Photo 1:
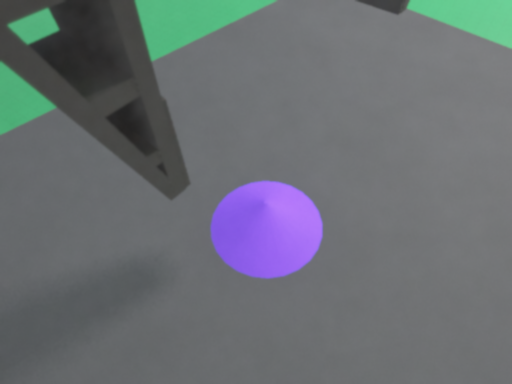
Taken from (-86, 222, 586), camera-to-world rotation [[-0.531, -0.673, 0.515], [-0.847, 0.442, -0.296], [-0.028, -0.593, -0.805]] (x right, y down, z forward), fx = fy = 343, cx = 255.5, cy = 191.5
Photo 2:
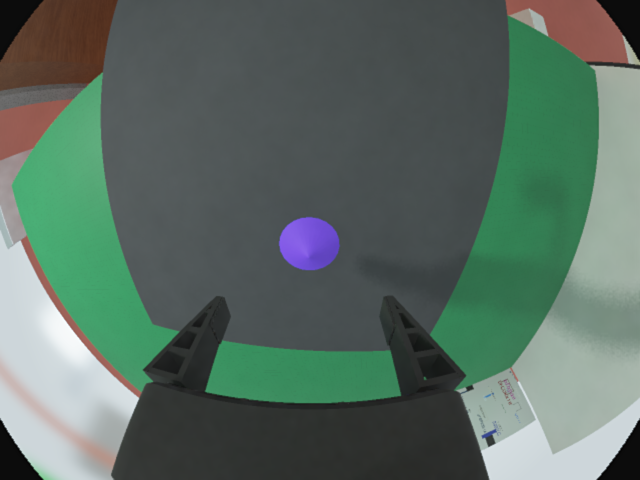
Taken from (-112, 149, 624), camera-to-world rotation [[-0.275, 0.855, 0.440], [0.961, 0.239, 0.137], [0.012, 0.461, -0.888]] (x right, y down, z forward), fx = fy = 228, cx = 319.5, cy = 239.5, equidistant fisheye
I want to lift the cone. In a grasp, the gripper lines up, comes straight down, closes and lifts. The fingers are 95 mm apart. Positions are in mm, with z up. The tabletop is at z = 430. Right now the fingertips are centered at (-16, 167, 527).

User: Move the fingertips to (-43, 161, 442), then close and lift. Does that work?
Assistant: No.

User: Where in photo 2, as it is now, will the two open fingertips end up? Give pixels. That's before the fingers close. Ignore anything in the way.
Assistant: (254, 215) and (363, 213)

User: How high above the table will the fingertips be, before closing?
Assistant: 12 mm
